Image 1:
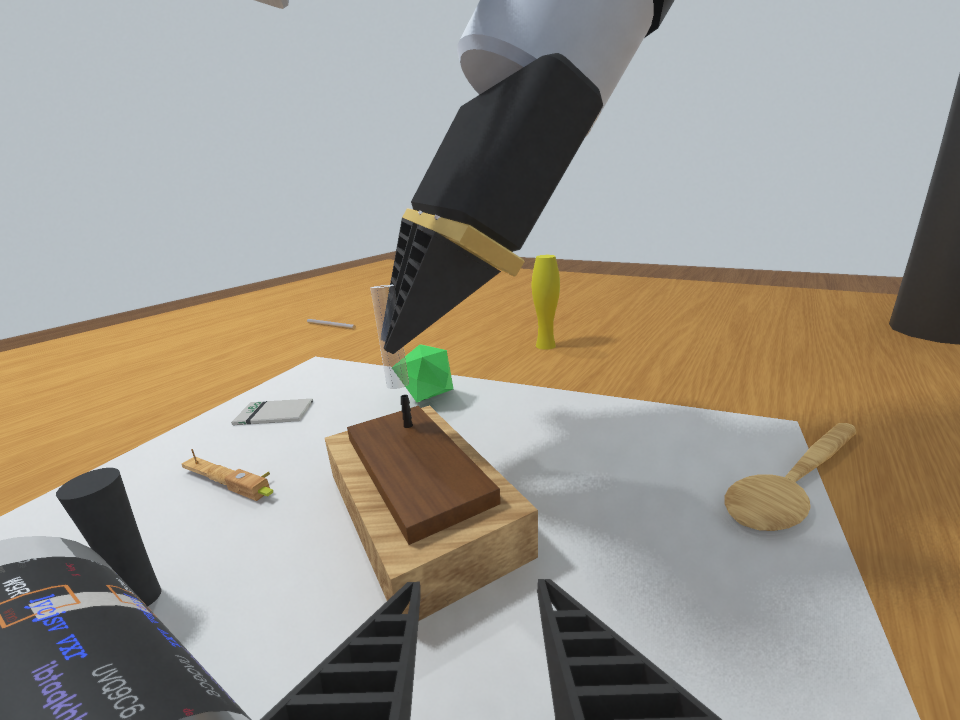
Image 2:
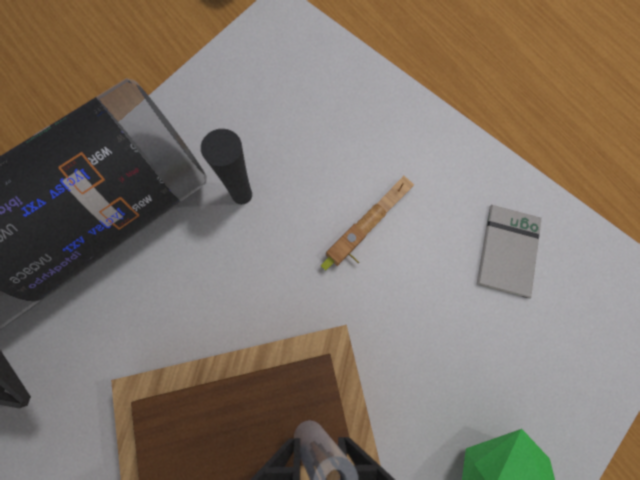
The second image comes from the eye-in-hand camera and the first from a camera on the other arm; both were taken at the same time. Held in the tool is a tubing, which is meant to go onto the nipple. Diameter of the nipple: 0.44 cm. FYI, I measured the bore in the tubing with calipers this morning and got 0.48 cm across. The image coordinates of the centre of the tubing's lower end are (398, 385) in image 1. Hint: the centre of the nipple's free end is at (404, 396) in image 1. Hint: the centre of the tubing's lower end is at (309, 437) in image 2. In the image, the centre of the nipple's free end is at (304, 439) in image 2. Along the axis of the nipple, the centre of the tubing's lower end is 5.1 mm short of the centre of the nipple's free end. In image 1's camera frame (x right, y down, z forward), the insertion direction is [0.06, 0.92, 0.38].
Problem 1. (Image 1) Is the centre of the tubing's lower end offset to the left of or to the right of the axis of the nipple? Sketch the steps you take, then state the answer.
Leading end at (398, 385), nipple at (404, 396)
Gap along the axis ≈ 5.1 mm
Pushed straight on, it lands at (399, 395)
Its miss has a component of 4.6 px to the left
Scale that way ≈ 2.25 px/mm
Offset = 4.6 / 2.25 = 2.0 mm
So: Left
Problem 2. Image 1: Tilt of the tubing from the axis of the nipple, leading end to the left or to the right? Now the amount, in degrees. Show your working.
Leading end at (398, 385)
30 mm back along its center line: (387, 319)
If it were straight, that would be at (389, 321)
The difference has a component of 1.2 px to the left
At about 2.39 px/mm, that's 1.2 / 2.39 = 0.5 mm
Its back end leans asin(0.5 / 30) = 1° that way, so its leading end points to the right
So: Right, 1 degree
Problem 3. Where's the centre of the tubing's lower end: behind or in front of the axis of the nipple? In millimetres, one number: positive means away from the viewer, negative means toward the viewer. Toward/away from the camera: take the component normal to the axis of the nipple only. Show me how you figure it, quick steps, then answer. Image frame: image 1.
Image 1: leading end at (398, 385), nipple at (404, 396)
Image 2: leading end at (309, 437), nipple at (304, 439)
Let g be the gap along the axis, d the offset away from image 1's camera, and s the offset to the right in image 1
s ≈ -2.0 mm
In image 1 it looks 5.2 mm out along the axis: 0.9 g + 0.44 d = 5.2
In image 2 it looks 1.5 mm across the axis (right is positive): 1.0 d - 0.06 s = 1.5
Solving: g = 5.1 mm, d = 1.4 mm
So: 1.4
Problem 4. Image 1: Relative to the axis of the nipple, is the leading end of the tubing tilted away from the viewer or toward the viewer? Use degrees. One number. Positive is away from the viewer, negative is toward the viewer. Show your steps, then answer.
Leading end at (398, 385)
30 mm back along its center line: (387, 319)
If it were straight, that would be at (389, 321)
The difference has a component of 2.5 px away from the viewer
At about 0.66 px/mm, that's 2.5 / 0.66 = 3.8 mm
Its back end leans asin(3.8 / 30) = 7° that way, so its leading end points toward the viewer
So: -7
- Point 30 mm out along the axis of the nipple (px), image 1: (395, 333)
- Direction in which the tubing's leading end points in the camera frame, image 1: [0.10, 0.96, 0.27]
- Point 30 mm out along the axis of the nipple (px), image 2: (303, 467)
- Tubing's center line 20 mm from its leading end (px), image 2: (318, 453)
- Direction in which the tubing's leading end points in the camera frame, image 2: [-0.16, 0.26, 0.95]
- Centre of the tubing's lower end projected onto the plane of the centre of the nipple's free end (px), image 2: (308, 433)
